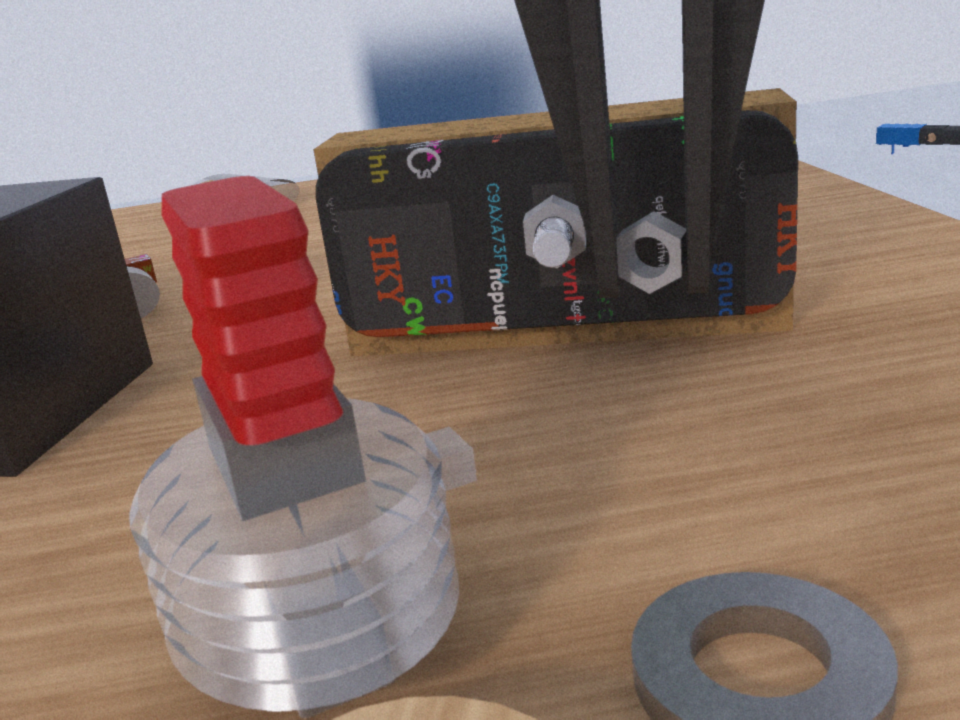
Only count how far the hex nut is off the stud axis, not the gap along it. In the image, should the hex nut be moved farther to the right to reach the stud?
No

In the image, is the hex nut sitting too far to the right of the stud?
Yes

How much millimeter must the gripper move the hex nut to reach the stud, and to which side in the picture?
26 mm to the left

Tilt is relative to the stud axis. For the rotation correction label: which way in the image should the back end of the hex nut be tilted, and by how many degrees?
Right, 15°

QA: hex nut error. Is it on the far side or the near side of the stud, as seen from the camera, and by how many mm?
Near side, 1 mm

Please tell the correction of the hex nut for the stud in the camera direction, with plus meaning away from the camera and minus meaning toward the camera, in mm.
+1 mm
